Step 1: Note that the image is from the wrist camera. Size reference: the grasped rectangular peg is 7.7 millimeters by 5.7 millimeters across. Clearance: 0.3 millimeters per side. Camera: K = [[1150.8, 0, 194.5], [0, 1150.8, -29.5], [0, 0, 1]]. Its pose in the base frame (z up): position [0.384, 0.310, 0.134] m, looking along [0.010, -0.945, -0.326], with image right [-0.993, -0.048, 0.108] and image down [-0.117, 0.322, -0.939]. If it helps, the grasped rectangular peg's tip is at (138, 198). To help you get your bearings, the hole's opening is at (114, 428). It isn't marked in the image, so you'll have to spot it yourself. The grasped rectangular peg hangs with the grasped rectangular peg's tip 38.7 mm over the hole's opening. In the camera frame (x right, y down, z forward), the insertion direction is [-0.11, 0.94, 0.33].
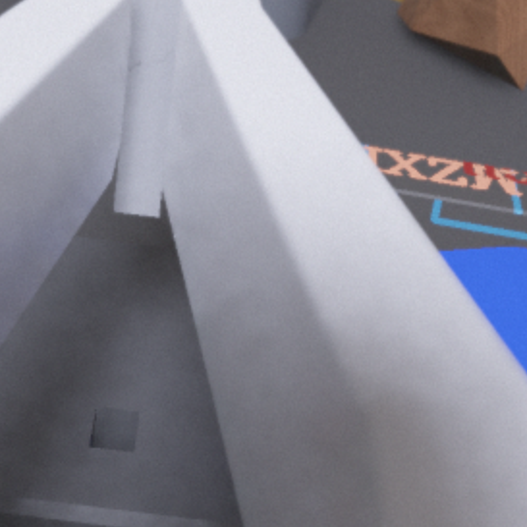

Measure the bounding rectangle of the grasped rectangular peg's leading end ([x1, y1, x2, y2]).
[113, 181, 163, 217]
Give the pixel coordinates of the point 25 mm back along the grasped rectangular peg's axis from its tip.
(158, 19)
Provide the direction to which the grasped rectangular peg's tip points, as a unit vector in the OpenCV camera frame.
[-0.11, 0.94, 0.33]
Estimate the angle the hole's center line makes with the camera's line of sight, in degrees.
49 degrees
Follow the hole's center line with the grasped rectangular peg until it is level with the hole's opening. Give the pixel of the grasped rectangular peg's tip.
(113, 440)
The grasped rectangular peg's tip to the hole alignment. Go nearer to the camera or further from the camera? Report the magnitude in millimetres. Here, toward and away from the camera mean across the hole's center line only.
further, 2.4 mm
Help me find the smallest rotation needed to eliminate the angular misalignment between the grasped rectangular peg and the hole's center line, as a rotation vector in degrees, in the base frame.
[0, 0, 0]
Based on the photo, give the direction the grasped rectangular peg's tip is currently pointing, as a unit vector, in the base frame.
[0.00, 0.00, -1.00]
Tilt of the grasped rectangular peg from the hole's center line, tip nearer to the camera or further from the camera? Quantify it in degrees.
0 degrees
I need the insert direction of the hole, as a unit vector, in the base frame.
[0.00, 0.00, -1.00]
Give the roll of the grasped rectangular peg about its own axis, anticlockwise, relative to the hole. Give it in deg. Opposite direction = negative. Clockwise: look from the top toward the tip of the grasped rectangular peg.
0
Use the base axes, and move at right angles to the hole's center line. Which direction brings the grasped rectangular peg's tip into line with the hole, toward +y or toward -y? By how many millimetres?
-y, 2.4 mm
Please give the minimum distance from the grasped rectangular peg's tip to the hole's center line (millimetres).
2.4 mm
